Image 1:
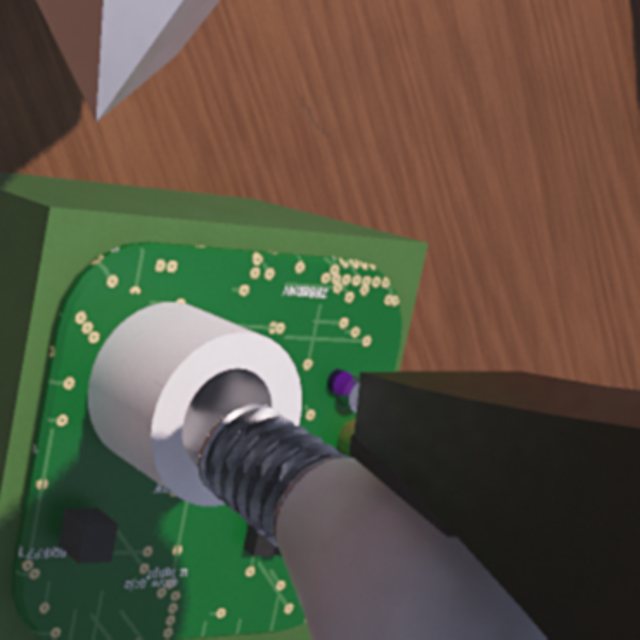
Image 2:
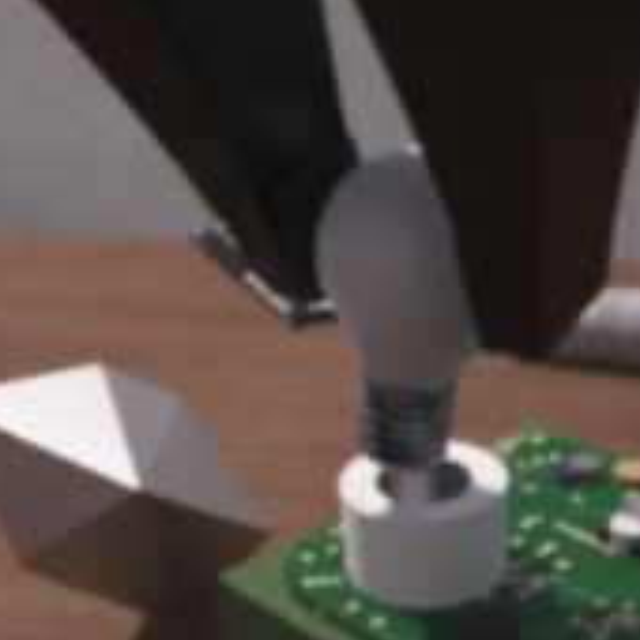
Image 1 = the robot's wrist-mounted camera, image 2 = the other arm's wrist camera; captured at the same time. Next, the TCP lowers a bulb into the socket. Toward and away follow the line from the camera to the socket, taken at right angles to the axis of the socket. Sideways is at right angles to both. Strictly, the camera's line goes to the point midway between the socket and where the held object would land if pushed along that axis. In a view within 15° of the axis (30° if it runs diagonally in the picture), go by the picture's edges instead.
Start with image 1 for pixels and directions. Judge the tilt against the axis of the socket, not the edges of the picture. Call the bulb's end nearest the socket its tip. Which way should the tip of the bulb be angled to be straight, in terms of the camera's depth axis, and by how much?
Away from the camera, 6°
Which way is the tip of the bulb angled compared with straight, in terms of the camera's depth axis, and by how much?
Toward the camera, 6°
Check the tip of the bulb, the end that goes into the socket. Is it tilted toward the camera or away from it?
Toward the camera
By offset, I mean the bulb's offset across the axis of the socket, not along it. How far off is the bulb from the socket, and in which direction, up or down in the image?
2.2 mm down
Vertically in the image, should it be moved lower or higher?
Higher
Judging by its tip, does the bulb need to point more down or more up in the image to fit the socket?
down
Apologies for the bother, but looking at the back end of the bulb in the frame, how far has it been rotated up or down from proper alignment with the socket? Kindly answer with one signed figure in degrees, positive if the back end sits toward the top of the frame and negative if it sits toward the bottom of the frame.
-6°
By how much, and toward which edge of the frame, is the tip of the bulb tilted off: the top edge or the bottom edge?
6° toward the top edge
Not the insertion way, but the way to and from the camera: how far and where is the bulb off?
3.5 mm too close to the camera
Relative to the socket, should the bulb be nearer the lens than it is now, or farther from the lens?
Farther
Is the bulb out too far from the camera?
No
